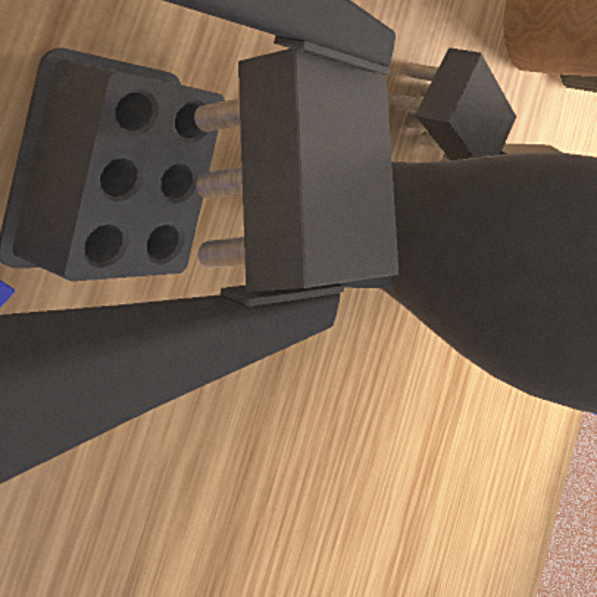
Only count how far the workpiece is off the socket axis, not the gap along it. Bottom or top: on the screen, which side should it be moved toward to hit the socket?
bottom
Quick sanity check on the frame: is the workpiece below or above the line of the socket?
Above
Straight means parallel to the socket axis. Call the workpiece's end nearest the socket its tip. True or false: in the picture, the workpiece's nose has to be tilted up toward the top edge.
True
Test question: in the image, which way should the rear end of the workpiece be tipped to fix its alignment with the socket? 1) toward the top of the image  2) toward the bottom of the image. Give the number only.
2
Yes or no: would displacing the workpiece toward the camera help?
Yes
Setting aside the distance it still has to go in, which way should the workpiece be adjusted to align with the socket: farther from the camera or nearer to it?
Nearer
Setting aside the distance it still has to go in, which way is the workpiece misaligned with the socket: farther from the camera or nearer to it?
Farther
